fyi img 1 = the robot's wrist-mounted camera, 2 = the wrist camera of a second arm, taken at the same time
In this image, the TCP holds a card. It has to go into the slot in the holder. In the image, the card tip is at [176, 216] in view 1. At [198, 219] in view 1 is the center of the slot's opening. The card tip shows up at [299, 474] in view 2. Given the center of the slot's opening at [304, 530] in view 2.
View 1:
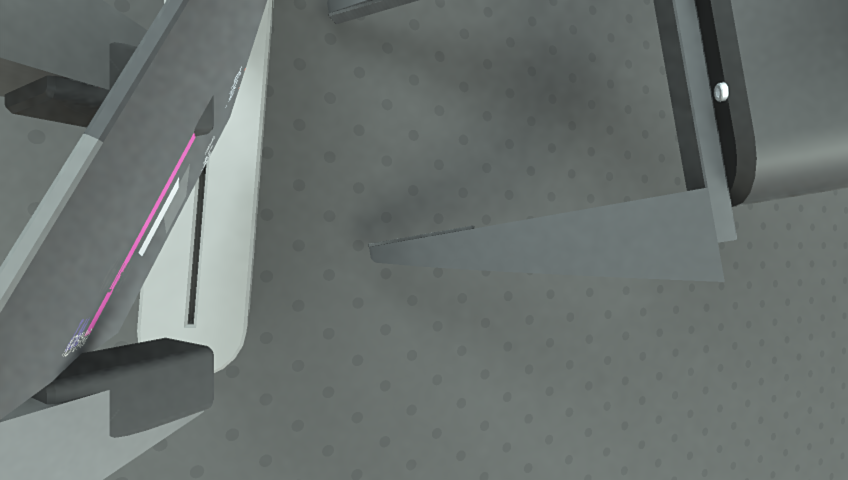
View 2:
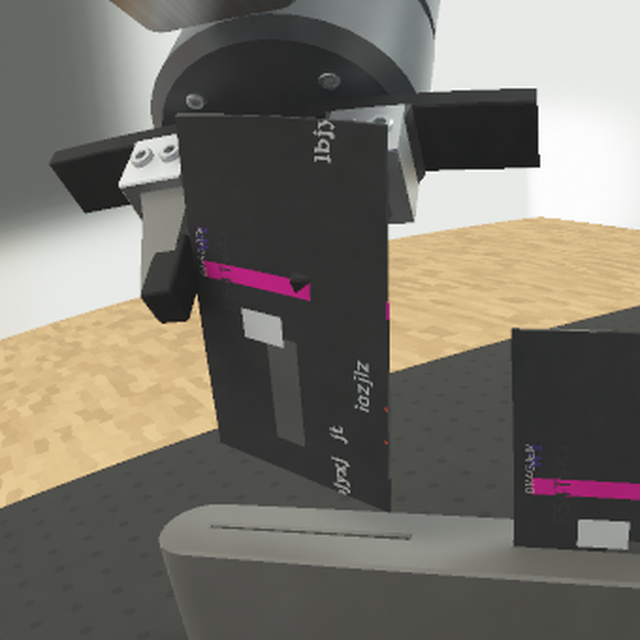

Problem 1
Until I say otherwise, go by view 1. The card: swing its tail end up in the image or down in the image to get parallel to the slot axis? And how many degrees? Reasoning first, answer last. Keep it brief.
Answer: Leading end at [176, 216]
50 mm back along its center line: [177, 158]
If it were straight, that would be at [101, 198]
The difference has a component of 44.0 px up in the image
At about 8.12 px/mm, that's 44.0 / 8.12 = 5.4 mm
Its tail end leans asin(5.4 / 50) = 6° that way, so its leading end points down in the image
Final answer: Down, 6°

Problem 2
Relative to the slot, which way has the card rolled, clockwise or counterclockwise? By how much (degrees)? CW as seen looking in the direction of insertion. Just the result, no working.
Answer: Clockwise, 19°

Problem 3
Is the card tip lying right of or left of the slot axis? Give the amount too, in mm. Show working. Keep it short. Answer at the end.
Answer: Leading end at [176, 216], slot at [198, 219]
Gap along the axis ≈ 14.3 mm
Pushed straight in, it lands at [186, 218]
Its miss has a component of 12.3 px left
Scale that way ≈ 4.36 px/mm
Offset = 12.3 / 4.36 = 2.8 mm
Final answer: Left, 2.8 mm

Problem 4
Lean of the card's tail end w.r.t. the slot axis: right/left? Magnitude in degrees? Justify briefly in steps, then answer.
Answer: Leading end at [176, 216]
50 mm back along its center line: [177, 158]
If it were straight, that would be at [101, 198]
The difference has a component of 74.3 px right
At about 9.42 px/mm, that's 74.3 / 9.42 = 7.9 mm
Its tail end leans asin(7.9 / 50) = 9° that way, so its leading end points left
Final answer: Right, 9°

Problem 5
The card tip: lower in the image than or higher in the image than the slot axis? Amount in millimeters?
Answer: Higher, 0.3 mm

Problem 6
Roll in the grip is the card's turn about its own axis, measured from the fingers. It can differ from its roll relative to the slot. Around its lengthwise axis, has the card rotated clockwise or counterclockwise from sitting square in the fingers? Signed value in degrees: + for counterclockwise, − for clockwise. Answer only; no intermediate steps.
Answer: -24
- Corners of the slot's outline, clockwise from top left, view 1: [203, 117], [209, 118], [193, 321], [187, 321]
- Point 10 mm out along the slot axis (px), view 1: [193, 218]
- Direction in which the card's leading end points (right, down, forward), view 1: [-0.49, 0.10, 0.87]
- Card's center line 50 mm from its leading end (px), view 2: [281, 284]
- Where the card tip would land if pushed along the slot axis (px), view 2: [308, 524]
